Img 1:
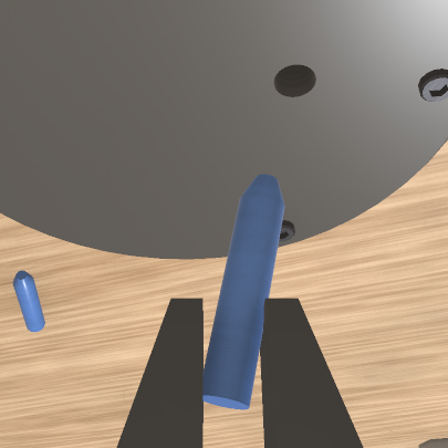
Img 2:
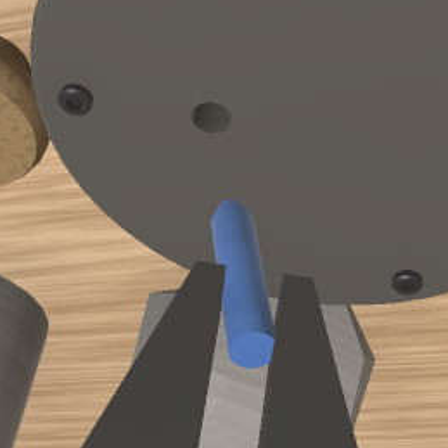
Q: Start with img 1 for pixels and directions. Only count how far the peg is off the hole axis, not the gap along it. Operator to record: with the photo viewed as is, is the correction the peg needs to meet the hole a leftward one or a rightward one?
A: Rightward
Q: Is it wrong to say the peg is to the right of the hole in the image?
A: Yes
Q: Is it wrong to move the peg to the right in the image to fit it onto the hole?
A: No
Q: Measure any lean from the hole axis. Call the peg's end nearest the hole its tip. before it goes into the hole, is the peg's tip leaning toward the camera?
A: yes
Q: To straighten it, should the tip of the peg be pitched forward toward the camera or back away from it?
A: The tip should be pitched back away from the camera.
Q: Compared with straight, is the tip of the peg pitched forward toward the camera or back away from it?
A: The tip is pitched forward toward the camera.
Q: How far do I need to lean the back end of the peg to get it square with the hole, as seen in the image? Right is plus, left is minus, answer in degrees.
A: 13.7°
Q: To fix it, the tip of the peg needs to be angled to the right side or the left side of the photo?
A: It needs to be angled to the left side.
